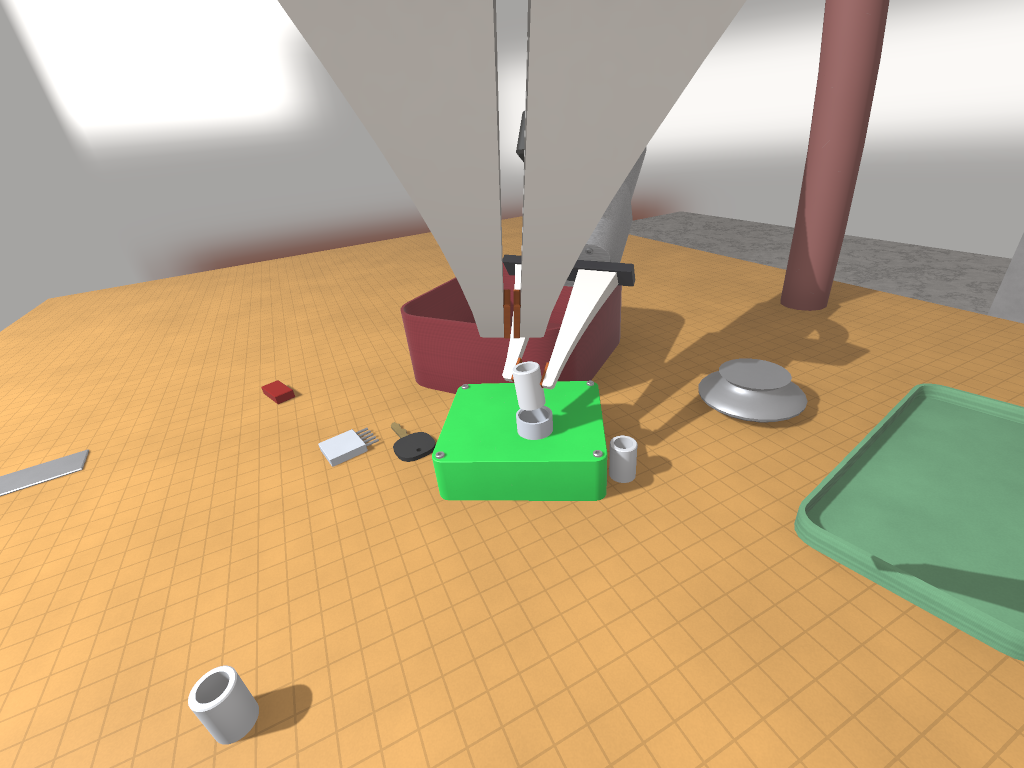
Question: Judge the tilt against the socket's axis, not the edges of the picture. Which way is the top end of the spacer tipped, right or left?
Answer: It's tipped left.
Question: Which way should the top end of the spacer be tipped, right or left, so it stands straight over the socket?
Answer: It should be tipped right.
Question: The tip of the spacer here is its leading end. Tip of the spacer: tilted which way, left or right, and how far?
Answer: 5° to the right
